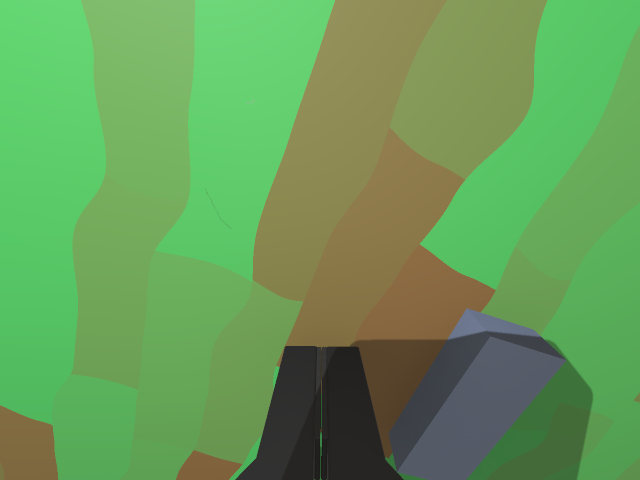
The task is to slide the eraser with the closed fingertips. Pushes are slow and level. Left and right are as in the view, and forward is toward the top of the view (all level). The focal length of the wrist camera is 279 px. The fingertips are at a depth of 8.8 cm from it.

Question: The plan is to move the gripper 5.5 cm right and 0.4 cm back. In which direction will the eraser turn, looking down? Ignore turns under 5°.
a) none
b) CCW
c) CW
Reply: c

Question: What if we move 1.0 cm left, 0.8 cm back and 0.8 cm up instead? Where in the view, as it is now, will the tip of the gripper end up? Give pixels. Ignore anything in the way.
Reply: [289, 406]
